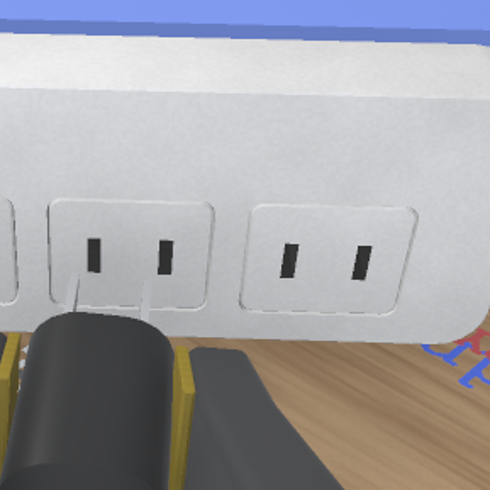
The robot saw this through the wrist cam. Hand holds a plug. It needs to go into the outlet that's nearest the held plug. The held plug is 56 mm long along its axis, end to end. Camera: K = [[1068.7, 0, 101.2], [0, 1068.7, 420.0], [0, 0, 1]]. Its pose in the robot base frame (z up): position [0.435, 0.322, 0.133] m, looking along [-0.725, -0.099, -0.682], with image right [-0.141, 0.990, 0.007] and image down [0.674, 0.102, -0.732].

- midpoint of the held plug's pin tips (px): (110, 289)
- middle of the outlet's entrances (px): (129, 256)
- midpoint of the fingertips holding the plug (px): (94, 391)
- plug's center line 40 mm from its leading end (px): (89, 447)
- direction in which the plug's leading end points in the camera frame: [0.08, -0.68, 0.73]
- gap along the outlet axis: 5 mm
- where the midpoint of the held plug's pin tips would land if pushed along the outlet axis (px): (111, 274)
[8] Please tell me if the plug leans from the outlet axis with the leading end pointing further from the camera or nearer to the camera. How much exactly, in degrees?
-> 0 degrees
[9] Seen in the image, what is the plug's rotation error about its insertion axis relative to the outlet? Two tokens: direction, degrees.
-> clockwise 4
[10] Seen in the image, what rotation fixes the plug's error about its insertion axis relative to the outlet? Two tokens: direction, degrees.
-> anticlockwise 4
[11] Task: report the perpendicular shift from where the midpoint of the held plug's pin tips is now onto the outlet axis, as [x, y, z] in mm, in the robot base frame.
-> [-0.3, 3.2, 4.0]
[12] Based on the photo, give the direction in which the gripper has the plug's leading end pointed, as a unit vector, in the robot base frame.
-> [-1.00, -0.06, 0.00]
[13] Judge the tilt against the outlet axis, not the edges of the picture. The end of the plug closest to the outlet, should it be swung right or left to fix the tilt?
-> It should be swung left.
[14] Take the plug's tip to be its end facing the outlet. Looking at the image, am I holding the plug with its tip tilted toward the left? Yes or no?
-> No
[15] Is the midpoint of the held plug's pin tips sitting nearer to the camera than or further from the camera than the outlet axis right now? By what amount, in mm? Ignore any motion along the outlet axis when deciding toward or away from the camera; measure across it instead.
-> further, 4 mm
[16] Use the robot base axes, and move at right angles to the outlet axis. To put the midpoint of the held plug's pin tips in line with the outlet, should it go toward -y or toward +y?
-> +y
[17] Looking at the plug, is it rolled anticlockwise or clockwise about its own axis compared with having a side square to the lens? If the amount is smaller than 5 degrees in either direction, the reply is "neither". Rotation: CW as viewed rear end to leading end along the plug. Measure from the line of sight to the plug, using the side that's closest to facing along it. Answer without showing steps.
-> neither
